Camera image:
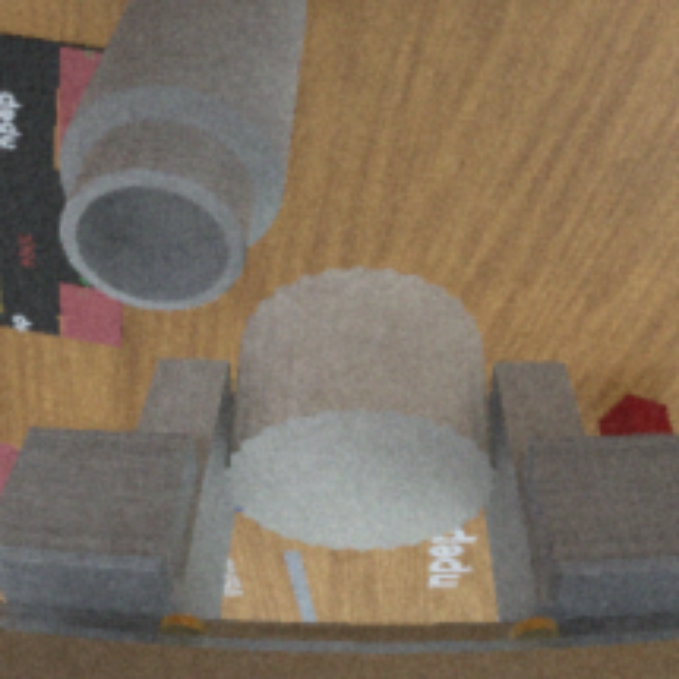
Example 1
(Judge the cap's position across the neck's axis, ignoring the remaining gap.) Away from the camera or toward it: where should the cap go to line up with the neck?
Toward it
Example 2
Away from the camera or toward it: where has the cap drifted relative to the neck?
Away from it
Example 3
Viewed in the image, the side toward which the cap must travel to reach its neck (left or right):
Left
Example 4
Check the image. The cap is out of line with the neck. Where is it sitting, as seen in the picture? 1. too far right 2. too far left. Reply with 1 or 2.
1
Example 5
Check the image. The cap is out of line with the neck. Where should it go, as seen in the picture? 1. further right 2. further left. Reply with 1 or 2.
2
